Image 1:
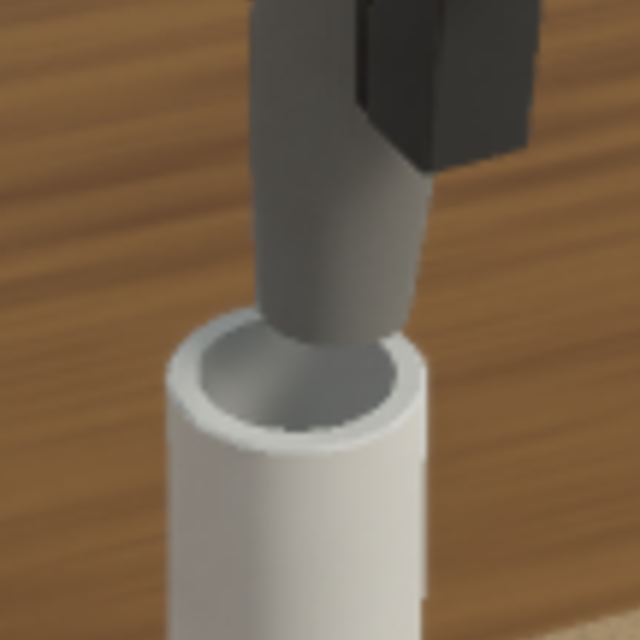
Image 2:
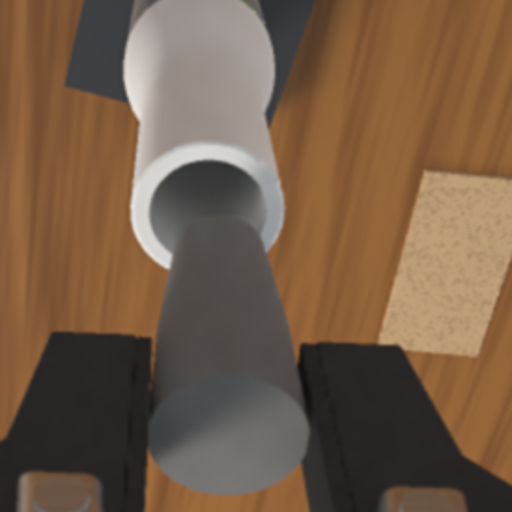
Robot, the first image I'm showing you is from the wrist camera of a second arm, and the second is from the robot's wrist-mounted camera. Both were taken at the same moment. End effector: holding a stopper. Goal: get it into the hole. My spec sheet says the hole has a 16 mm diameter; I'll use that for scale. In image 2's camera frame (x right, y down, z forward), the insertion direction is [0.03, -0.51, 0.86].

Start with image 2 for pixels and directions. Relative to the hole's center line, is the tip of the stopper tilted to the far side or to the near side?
Near side
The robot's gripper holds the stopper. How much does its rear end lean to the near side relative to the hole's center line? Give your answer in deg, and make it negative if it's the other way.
-3
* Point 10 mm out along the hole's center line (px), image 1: (297, 265)
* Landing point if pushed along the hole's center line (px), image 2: (217, 240)
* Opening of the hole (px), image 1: (297, 372)
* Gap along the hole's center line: 4 mm
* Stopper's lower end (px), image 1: (333, 304)
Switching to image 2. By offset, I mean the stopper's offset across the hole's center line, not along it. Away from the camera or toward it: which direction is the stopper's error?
Away from the camera.
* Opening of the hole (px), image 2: (207, 213)
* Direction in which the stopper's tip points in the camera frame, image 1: [-0.05, 0.92, 0.38]
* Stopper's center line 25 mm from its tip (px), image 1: (351, 30)
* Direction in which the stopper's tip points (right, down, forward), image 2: [0.04, -0.55, 0.84]
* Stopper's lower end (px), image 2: (218, 255)
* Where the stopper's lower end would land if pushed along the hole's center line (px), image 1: (332, 348)
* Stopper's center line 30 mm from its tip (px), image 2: (226, 405)
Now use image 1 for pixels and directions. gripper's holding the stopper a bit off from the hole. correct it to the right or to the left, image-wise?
to the left
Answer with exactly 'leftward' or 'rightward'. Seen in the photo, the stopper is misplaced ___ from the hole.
rightward
